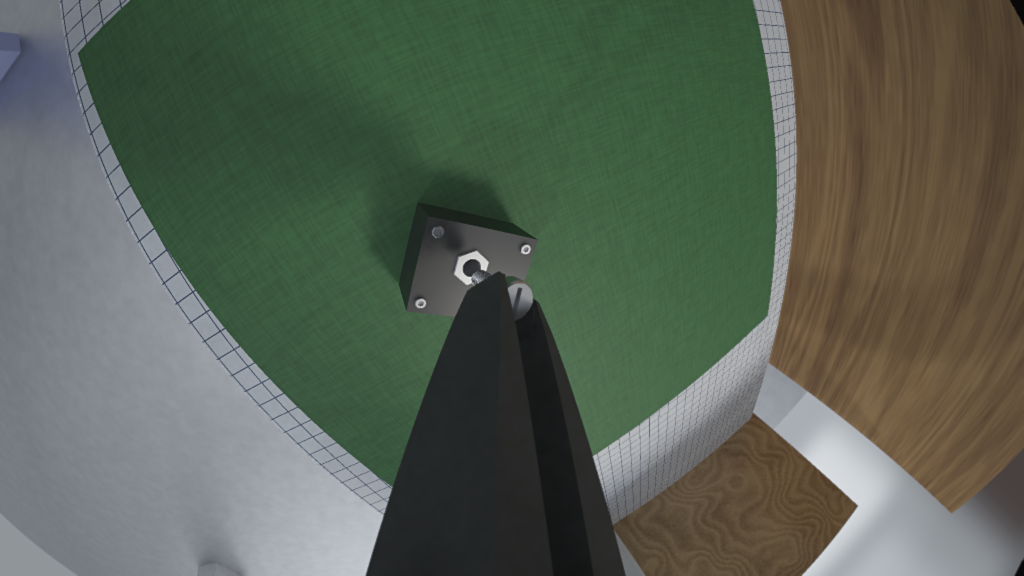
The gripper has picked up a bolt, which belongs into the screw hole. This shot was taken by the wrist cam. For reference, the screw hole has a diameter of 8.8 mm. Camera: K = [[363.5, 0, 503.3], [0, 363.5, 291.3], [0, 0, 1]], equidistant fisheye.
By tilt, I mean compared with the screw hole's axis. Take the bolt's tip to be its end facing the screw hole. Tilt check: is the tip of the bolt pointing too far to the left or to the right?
left
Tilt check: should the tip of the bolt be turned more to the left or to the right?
right
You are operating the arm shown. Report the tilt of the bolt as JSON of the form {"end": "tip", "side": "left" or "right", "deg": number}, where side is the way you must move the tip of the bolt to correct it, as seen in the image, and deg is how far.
{"end": "tip", "side": "right", "deg": 9}
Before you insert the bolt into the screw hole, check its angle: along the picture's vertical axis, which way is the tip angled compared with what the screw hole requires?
Down
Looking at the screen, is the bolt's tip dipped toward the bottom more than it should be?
Yes
